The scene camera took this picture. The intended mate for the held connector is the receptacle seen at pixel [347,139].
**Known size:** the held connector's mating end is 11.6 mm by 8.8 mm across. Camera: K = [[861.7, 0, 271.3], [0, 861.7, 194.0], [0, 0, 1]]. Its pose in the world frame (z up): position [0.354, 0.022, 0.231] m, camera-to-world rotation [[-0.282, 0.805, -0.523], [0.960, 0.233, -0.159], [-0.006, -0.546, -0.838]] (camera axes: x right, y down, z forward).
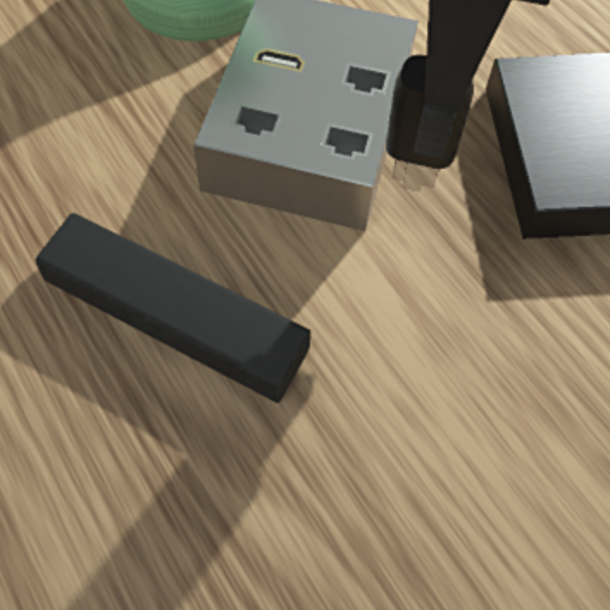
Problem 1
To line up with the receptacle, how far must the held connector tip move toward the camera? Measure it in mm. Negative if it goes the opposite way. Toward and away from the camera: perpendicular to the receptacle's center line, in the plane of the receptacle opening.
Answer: -14

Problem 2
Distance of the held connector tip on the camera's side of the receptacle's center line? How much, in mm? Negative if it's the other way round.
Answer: 14
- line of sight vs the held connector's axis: 28°

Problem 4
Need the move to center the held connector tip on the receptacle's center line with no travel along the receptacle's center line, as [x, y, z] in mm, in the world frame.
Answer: [-12.7, -21.8, 0.0]

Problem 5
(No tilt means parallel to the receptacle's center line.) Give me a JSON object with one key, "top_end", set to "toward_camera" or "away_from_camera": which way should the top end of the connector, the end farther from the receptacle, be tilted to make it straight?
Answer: {"top_end": "away_from_camera"}
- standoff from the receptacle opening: 9 mm

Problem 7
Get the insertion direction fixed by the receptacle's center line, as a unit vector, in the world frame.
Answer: [0.00, 0.00, -1.00]

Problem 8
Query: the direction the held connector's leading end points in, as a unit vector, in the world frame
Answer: [-0.13, 0.01, -0.99]
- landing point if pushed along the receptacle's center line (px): (411, 191)

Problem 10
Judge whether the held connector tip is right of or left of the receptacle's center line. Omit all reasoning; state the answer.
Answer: right
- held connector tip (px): (415, 173)

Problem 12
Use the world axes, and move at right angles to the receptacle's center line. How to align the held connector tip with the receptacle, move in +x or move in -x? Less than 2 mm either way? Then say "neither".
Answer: -x
